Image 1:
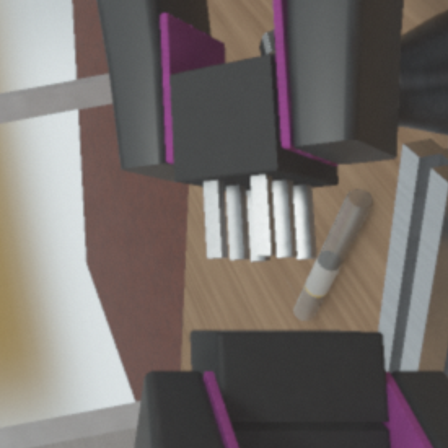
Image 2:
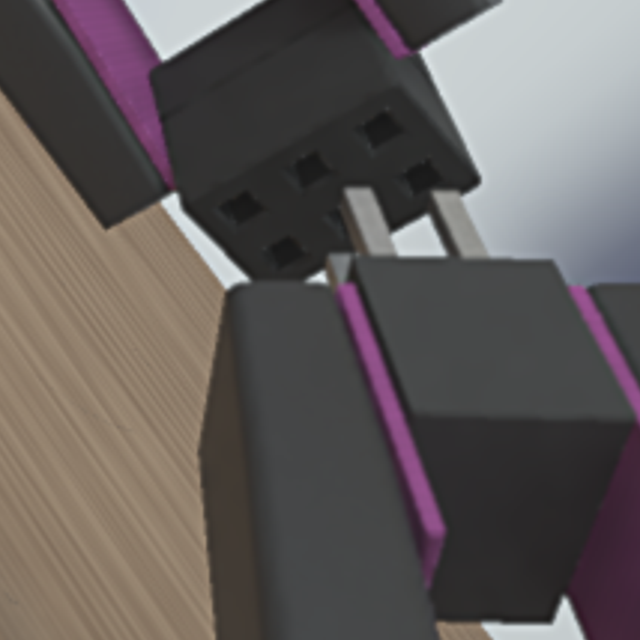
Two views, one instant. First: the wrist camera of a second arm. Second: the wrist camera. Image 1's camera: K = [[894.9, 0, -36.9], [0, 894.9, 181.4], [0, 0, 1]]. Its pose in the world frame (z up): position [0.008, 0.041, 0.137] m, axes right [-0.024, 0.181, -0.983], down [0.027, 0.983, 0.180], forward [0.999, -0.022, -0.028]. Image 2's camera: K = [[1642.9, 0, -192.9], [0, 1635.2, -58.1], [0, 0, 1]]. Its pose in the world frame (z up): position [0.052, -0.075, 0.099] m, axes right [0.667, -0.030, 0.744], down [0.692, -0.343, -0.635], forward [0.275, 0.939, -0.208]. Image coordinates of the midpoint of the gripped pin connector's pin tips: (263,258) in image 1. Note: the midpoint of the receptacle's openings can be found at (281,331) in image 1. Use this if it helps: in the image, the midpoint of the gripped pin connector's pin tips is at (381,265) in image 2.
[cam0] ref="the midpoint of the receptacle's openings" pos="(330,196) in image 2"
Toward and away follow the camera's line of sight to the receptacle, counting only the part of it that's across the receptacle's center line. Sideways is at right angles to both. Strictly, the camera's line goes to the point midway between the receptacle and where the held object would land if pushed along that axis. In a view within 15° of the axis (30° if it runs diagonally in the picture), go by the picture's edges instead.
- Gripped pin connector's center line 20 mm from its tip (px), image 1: (255,137)
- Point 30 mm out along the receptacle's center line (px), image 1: (271,147)
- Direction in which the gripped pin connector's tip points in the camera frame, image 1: [0.02, 0.99, -0.14]
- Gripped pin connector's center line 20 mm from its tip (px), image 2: (447,428)
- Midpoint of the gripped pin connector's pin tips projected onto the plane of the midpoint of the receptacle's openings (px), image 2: (350,184)
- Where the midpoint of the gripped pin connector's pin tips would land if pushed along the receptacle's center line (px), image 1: (267,331)
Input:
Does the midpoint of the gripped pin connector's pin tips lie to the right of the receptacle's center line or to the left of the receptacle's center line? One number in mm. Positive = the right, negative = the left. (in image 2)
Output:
+2.2
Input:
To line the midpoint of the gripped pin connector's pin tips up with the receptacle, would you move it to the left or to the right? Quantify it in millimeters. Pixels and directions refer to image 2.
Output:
2.2 mm left
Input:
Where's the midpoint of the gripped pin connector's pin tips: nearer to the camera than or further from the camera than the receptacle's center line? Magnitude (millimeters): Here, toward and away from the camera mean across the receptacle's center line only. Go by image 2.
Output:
0.8 mm nearer
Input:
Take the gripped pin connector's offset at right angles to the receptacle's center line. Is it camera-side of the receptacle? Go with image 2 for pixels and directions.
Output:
Yes.
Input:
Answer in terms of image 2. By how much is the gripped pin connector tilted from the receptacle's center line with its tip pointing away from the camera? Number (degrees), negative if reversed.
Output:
+1
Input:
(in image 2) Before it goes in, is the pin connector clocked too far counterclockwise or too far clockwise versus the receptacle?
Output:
counterclockwise
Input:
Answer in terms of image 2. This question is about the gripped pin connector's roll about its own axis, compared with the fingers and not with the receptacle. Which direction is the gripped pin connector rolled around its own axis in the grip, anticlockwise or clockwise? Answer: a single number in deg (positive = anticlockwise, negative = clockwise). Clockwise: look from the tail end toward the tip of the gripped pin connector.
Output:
-2
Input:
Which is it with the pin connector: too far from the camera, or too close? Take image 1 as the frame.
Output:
Too close to the camera, 0.9 mm.
